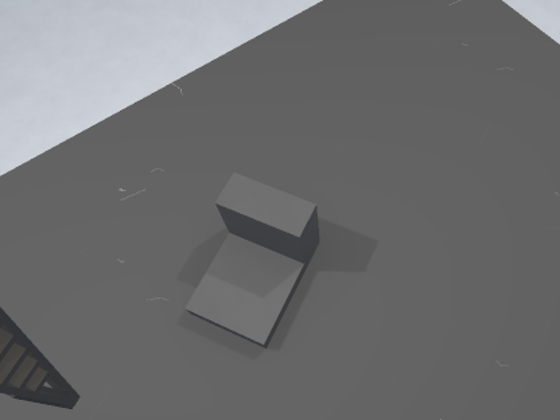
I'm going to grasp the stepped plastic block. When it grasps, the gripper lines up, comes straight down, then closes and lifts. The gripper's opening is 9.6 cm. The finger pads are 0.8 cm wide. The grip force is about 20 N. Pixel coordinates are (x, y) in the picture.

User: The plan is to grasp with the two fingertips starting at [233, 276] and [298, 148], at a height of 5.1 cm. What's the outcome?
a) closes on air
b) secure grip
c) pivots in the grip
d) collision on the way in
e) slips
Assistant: b
